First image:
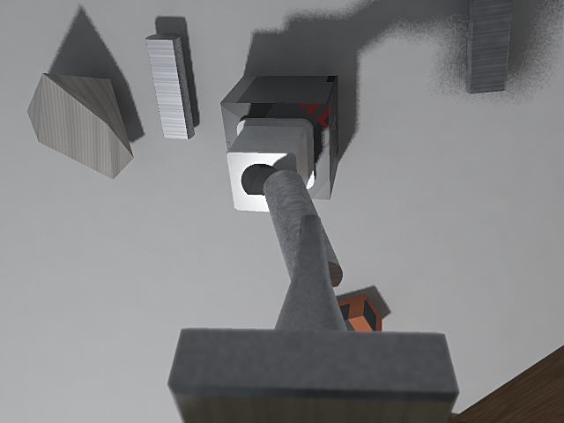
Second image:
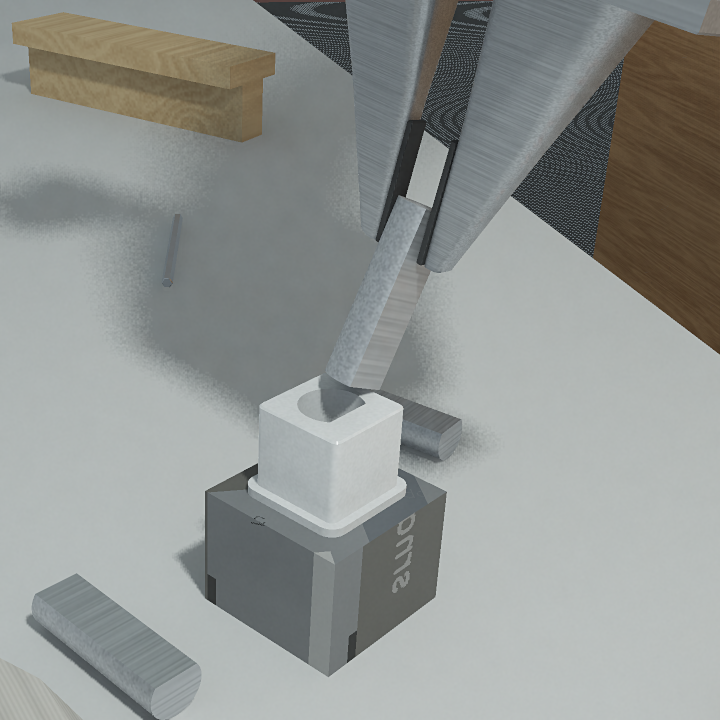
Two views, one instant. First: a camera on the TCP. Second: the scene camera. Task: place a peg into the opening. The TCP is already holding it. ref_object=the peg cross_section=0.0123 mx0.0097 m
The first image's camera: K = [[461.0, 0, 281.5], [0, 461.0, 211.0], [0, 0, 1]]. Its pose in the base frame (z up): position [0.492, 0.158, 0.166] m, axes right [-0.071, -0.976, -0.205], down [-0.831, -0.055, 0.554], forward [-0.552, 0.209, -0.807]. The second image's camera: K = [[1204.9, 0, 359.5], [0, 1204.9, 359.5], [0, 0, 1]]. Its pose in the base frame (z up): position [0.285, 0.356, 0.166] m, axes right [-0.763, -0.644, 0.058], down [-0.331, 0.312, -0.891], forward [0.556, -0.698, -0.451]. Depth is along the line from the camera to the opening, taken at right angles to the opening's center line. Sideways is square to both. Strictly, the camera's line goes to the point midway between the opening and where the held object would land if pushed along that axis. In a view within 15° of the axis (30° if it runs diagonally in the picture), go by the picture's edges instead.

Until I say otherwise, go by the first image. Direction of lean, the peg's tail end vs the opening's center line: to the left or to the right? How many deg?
Right, 23.7°

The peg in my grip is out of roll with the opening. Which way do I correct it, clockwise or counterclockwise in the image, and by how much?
Counterclockwise, by 3.3°.

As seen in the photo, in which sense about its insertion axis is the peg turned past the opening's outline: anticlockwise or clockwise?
clockwise

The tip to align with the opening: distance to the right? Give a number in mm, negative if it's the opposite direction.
-6.1

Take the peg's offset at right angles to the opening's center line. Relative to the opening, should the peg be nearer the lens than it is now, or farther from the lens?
Farther

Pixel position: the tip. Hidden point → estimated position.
(283, 187)

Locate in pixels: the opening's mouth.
(263, 183)

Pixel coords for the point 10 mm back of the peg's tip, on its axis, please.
(290, 207)

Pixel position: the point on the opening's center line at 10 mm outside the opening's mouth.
(254, 200)

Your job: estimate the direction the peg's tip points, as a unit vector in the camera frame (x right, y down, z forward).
[-0.21, -0.61, 0.76]

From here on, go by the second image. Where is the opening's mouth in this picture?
(331, 405)

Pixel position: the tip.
(352, 381)

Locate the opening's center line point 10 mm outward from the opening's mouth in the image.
(334, 361)

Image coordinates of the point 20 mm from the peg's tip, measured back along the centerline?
(390, 291)

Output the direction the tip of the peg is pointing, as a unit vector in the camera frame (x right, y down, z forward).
[-0.39, 0.90, 0.19]

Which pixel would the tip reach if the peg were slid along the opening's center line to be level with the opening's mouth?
(352, 392)

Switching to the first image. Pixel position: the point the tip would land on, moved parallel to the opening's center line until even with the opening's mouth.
(285, 182)

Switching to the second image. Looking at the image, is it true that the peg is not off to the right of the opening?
No

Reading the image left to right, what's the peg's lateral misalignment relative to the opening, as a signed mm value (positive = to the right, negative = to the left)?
+4.0 mm

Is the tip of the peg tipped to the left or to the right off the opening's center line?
Left

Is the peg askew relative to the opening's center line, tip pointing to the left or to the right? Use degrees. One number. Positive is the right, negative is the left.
-19.2
